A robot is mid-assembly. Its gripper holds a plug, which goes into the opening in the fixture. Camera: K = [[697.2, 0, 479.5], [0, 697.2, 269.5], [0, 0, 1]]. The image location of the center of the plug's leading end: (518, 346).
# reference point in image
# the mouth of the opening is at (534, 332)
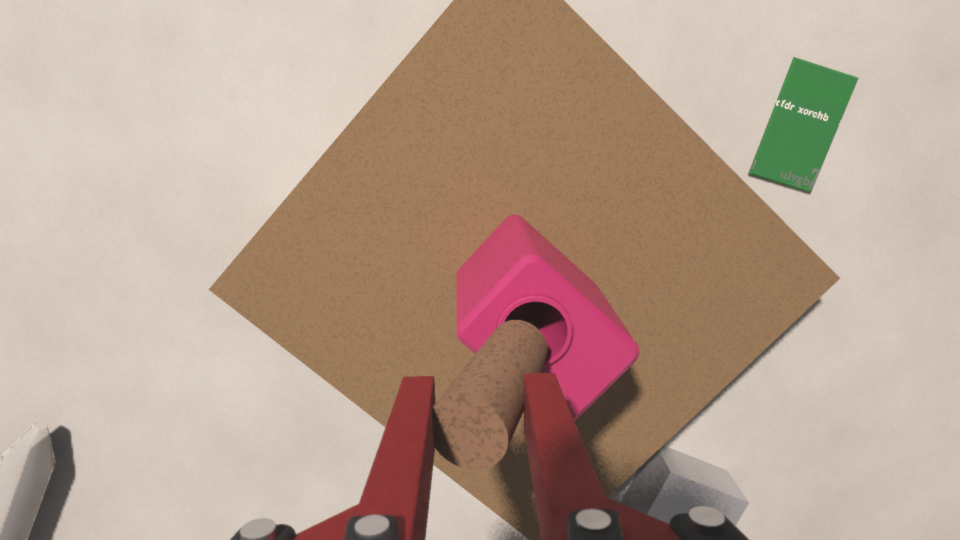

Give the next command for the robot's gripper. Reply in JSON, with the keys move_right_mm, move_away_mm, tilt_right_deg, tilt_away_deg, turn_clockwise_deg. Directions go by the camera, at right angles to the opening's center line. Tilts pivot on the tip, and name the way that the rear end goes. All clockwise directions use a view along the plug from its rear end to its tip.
{"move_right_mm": 4.8, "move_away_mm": -1.5, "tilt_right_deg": 20, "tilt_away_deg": 1, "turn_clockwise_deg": 0}
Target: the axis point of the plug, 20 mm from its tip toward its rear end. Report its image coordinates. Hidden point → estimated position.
(496, 384)
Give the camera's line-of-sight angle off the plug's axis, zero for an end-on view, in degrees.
29°
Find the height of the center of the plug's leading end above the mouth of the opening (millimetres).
2.6 mm
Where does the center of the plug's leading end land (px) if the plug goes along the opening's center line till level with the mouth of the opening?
(518, 342)
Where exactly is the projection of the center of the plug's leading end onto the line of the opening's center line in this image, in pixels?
(535, 336)
